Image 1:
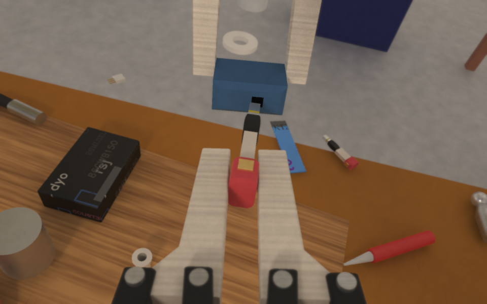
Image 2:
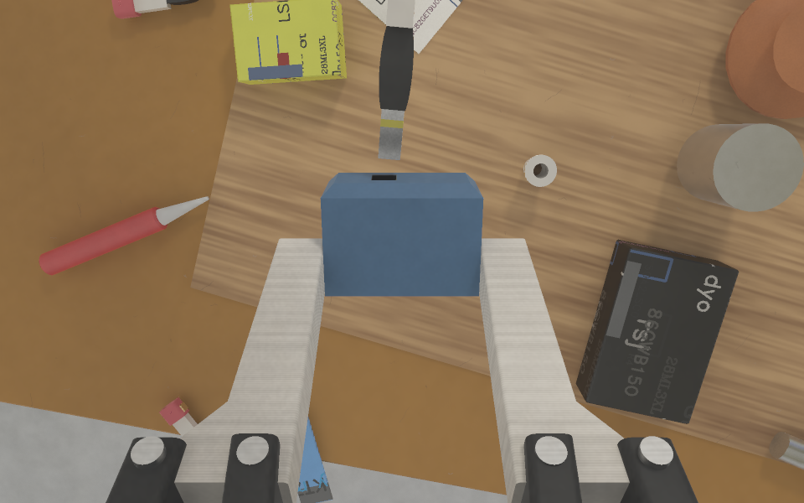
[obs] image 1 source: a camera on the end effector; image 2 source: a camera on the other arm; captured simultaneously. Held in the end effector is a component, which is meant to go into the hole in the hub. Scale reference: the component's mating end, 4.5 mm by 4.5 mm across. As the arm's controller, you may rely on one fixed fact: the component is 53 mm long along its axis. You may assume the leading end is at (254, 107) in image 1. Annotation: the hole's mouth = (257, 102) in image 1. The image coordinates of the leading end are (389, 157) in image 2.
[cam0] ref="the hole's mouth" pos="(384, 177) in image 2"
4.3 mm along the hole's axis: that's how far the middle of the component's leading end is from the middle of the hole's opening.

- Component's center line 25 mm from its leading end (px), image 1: (249, 141)
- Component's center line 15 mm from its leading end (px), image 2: (395, 82)
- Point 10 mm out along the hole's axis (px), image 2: (383, 129)
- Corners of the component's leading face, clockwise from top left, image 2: (379, 153), (400, 155), (400, 160), (378, 158)
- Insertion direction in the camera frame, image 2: [0.00, 0.94, 0.33]
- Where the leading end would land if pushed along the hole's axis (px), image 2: (389, 177)
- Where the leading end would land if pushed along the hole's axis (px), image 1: (254, 102)
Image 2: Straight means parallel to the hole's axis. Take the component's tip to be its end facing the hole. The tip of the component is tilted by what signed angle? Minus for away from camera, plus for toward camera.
-2°
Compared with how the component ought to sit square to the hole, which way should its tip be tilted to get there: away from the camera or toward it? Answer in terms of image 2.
Toward it
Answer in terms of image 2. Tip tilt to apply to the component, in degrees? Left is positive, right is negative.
-5°
